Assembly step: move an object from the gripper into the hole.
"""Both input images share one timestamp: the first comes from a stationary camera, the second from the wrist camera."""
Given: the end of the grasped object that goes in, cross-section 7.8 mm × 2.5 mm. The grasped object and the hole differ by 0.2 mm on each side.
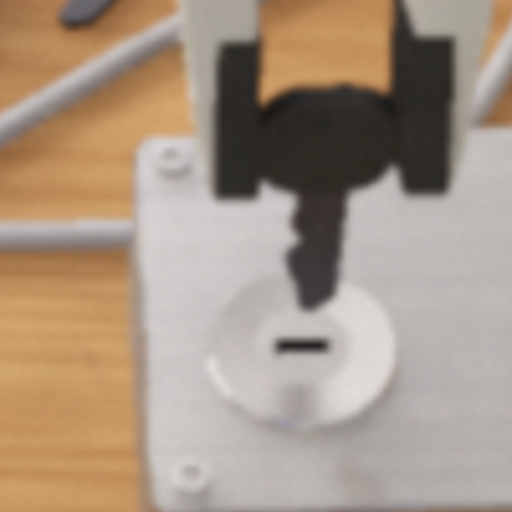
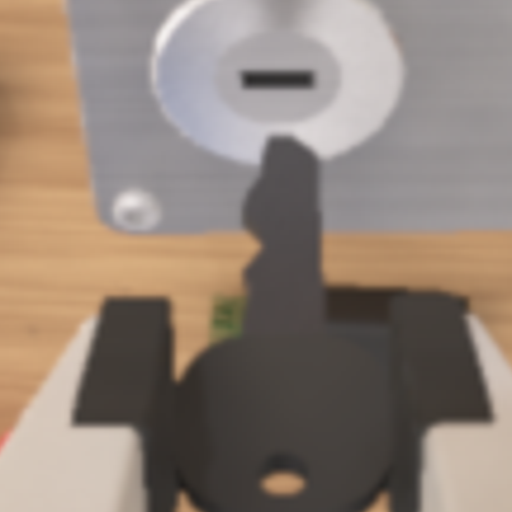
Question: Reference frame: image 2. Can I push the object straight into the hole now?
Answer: Yes. It's lined up and straight, so push it straight in.
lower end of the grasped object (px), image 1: x=307, y=304
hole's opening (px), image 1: x=302, y=346
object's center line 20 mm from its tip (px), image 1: x=317, y=214
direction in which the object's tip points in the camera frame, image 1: [0.01, 0.52, 0.85]
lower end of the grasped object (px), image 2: x=279, y=142
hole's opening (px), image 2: x=278, y=78
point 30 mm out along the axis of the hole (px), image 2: x=279, y=293
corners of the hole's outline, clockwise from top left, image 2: x=240, y=69, x=316, y=69, x=315, y=88, x=241, y=88
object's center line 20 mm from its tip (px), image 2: x=281, y=292
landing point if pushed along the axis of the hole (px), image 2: x=279, y=78
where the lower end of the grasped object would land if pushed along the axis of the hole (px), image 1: x=302, y=346
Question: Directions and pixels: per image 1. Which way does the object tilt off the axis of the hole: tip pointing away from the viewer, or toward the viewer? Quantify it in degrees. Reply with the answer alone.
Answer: 0 degrees
